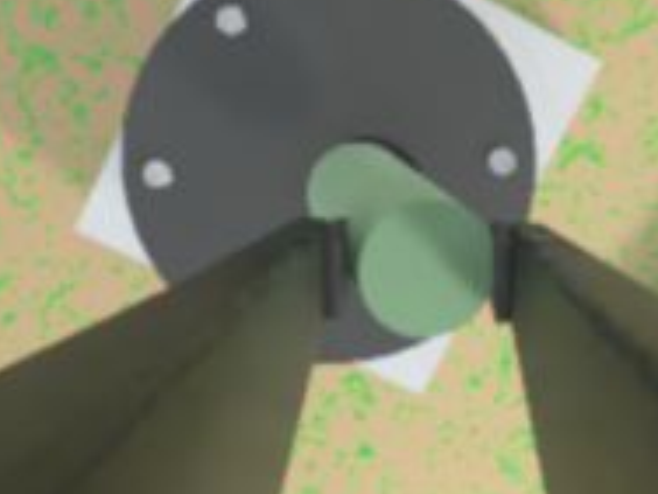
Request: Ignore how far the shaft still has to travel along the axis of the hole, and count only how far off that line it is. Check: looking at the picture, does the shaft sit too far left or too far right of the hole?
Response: Too far left

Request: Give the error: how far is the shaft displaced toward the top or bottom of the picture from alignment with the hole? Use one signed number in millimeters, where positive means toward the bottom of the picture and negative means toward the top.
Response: -3 mm

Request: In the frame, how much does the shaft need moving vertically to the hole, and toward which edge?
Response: 3 mm, toward the bottom edge

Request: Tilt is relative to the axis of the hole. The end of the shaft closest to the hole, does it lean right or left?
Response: It leans left.

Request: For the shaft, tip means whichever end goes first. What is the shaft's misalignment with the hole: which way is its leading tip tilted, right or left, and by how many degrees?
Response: Left, 10.2 degrees
